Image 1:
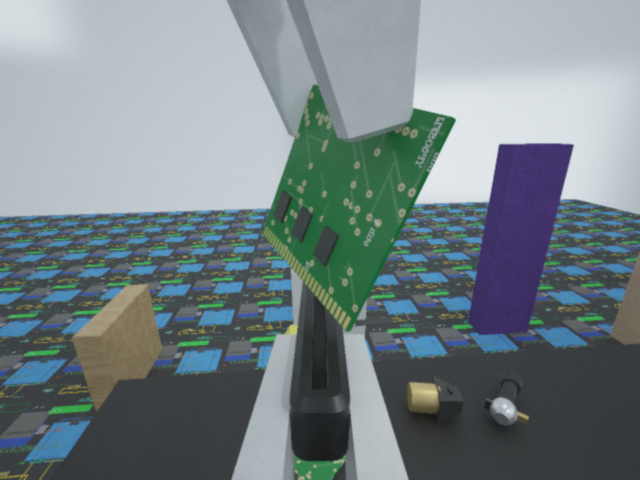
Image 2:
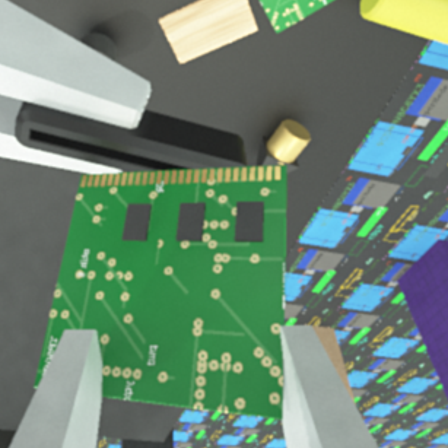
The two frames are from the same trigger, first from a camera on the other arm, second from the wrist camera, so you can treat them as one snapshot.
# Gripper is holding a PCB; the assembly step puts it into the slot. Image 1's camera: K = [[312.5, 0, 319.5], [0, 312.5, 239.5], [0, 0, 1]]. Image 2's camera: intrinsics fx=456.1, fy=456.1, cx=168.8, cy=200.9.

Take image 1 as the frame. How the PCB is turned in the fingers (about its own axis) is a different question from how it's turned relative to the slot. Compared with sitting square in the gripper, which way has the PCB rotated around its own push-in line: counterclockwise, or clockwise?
It has rotated counterclockwise, by 15 degrees.

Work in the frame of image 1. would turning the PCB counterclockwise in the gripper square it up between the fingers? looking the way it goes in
no

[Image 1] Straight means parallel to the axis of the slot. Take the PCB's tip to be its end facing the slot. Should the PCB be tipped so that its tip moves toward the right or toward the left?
Its tip should move toward the right.

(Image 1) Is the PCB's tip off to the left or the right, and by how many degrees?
The left, 21°

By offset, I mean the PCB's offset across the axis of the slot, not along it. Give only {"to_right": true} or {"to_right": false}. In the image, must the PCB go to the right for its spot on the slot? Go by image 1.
{"to_right": true}

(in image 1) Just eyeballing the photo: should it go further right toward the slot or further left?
It should go further right.

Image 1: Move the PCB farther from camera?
No

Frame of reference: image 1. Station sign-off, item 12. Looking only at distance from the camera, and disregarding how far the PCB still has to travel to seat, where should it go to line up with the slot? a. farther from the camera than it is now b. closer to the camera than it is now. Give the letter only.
b

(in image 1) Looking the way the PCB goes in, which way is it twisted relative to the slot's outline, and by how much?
Counterclockwise, 34°

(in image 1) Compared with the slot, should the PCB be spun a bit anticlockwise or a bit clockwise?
clockwise

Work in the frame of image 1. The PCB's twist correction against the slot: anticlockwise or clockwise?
The twist correction is clockwise.
